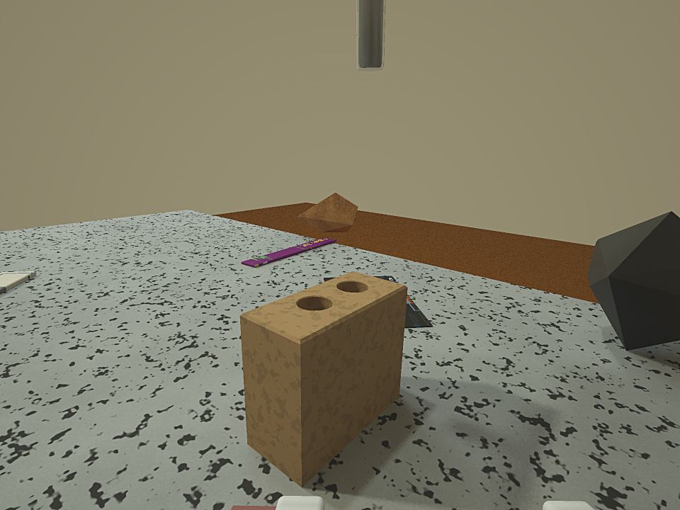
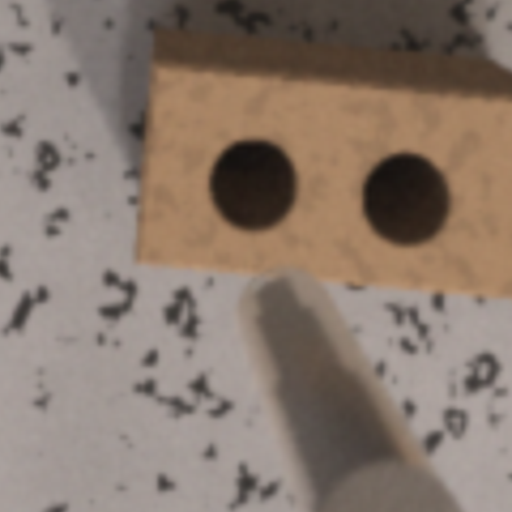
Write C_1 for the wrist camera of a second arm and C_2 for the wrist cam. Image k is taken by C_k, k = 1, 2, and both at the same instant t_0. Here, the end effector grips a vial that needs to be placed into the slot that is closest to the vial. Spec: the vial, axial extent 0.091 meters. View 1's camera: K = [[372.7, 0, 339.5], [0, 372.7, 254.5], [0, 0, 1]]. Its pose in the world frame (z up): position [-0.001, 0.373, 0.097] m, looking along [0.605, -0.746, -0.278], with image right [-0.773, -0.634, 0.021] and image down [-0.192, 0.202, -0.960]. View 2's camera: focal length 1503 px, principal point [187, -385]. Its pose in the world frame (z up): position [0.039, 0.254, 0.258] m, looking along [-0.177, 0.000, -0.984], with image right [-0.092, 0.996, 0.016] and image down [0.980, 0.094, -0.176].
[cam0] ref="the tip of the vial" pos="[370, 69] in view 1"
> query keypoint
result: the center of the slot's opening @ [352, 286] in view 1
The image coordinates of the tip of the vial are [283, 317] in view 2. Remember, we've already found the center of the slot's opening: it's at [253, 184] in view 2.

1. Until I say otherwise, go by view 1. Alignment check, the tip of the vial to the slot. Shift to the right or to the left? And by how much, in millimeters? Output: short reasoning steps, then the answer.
Leading end at [370, 69], slot at [352, 286]
Gap along the axis ≈ 72.4 mm
Pushed straight in, it lands at [361, 286]
Its miss has a component of 8.7 px to the right
Scale that way ≈ 2.73 px/mm
Offset = 8.7 / 2.73 = 3.2 mm
Answer: Left, 3.2 mm
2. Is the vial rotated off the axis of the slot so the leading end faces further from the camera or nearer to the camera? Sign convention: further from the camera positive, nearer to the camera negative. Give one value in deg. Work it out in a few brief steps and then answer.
Leading end at [370, 69]
10 mm back along its center line: [370, 33]
If it were straight, that would be at [371, 33]
The difference has a component of 0.4 px nearer to the camera
At about 0.97 px/mm, that's 0.4 / 0.97 = 0.4 mm
Its rear end leans asin(0.4 / 10) = 2° that way, so its leading end points further from the camera
Answer: 2
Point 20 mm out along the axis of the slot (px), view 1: [354, 233]
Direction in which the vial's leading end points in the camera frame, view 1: [0.01, 0.95, 0.32]
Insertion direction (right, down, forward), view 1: [-0.02, 0.96, 0.28]
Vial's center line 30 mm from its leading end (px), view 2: [344, 446]
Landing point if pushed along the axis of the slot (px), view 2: [240, 163]
